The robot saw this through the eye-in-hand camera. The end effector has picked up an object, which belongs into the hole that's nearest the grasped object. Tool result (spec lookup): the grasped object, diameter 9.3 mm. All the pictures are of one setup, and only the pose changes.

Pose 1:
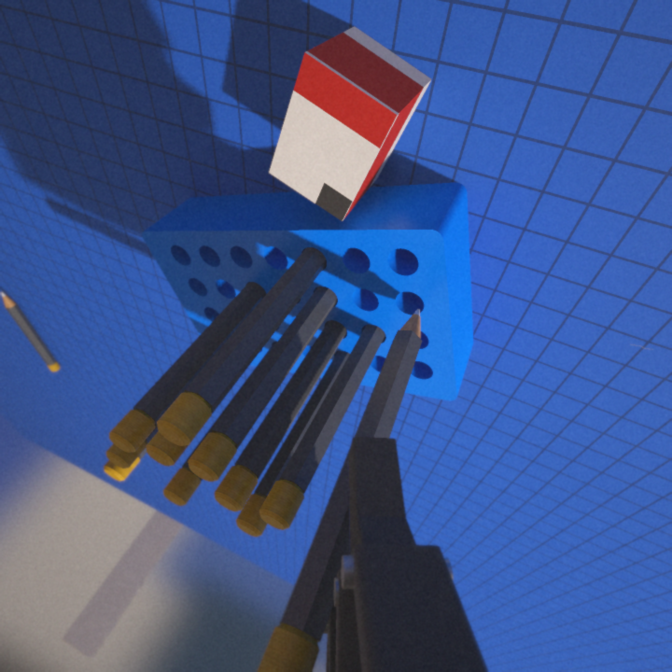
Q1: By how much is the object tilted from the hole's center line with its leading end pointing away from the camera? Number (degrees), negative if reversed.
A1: -0.1

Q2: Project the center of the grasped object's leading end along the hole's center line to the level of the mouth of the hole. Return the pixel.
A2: [420, 307]

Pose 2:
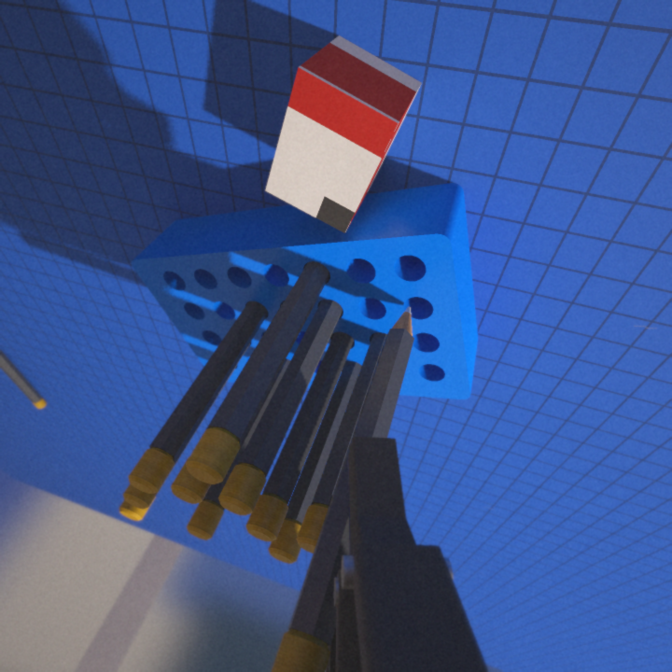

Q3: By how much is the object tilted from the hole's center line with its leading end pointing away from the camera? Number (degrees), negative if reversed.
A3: 0.0

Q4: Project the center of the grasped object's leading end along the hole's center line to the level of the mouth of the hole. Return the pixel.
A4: [409, 306]

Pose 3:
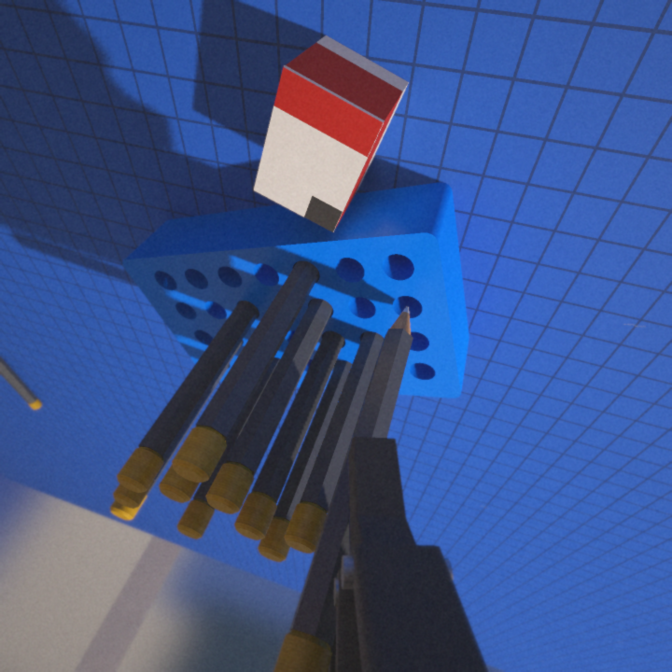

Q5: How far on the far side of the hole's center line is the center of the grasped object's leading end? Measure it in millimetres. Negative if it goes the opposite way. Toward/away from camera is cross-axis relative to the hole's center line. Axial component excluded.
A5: -0.2

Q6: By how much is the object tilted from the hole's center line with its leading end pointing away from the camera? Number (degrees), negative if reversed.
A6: 0.1

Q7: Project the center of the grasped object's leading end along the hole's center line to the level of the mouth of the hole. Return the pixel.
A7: [407, 306]

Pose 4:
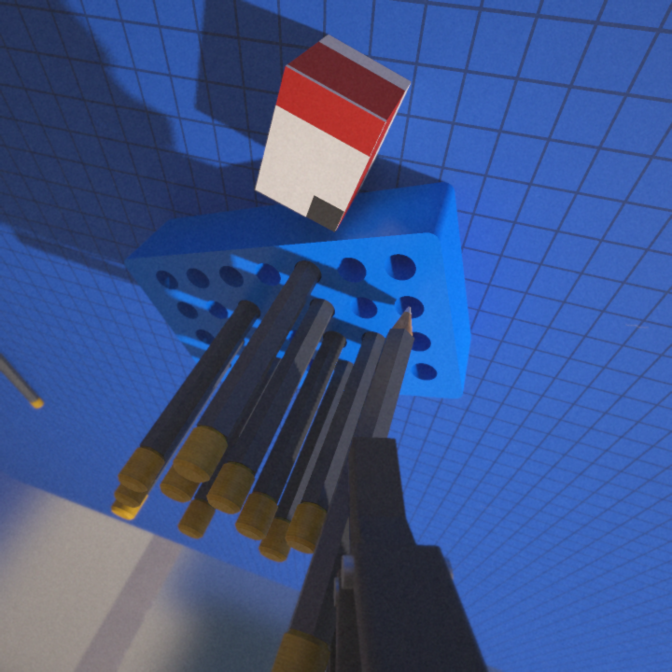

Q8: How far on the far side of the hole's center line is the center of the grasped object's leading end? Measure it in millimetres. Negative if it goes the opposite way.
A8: 0.0

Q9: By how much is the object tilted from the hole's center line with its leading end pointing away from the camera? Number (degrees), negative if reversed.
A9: 0.0

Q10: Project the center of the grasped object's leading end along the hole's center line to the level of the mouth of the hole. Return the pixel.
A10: [409, 307]

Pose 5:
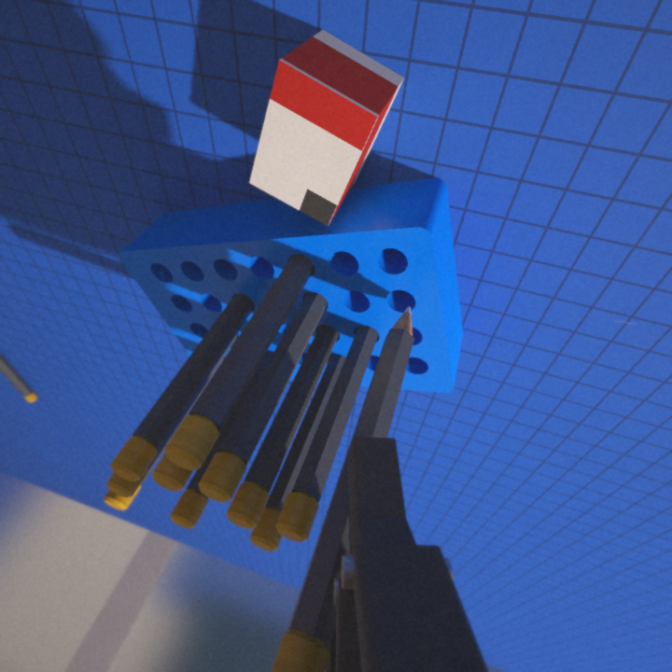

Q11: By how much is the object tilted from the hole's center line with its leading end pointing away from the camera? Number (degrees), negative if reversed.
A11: 0.0

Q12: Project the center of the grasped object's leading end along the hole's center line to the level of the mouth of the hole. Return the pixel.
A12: [410, 303]

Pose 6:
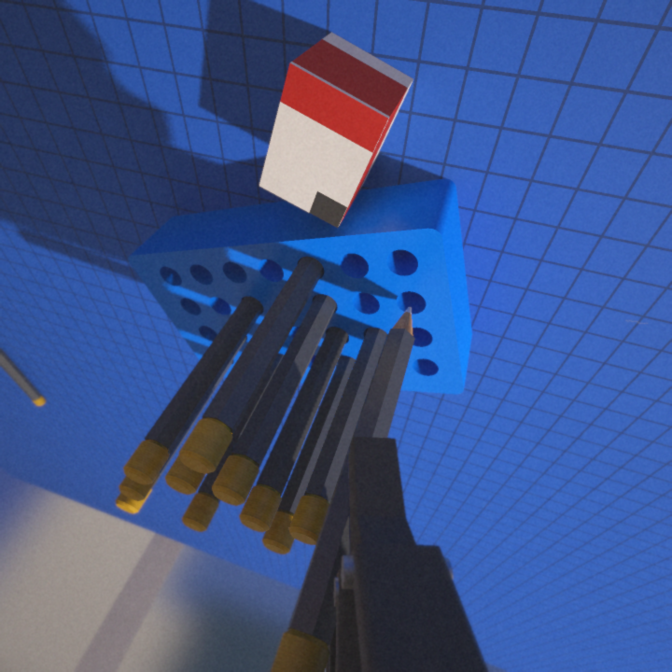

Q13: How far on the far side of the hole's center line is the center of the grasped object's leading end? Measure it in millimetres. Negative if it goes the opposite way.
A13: 0.1

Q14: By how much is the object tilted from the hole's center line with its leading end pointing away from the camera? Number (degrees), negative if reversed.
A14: 0.0

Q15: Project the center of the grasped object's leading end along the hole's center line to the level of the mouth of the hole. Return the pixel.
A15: [411, 303]

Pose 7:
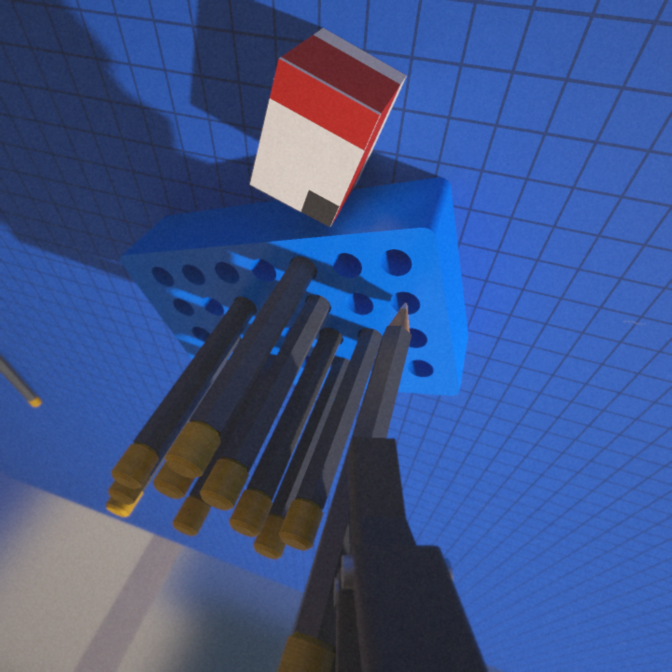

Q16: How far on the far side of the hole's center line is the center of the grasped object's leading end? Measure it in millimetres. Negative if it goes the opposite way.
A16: 0.0

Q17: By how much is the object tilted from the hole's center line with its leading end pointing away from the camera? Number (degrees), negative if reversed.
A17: -1.0

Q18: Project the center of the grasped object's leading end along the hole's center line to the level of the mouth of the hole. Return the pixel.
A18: [405, 303]
